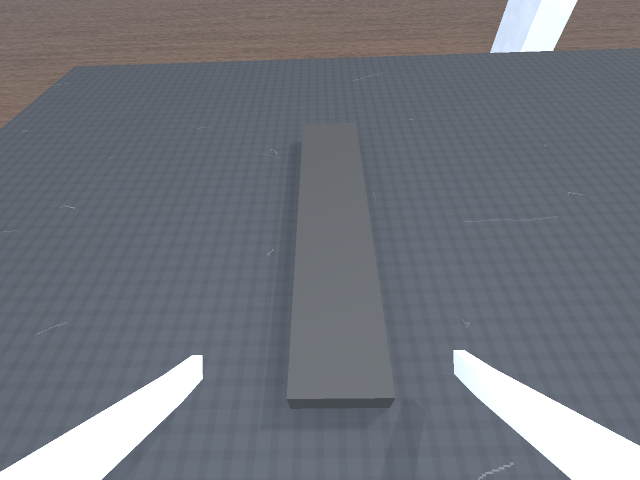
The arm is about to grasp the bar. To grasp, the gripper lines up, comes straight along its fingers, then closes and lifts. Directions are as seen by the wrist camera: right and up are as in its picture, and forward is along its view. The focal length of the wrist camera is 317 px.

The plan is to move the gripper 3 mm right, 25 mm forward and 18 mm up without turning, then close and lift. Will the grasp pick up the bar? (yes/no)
yes

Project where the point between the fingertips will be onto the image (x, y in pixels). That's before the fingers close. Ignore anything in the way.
(333, 305)

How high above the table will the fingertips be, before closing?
14 mm

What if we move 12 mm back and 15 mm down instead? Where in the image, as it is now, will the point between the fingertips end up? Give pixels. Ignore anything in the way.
(328, 421)

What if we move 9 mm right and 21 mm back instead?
(357, 391)

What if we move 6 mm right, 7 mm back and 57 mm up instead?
(345, 213)
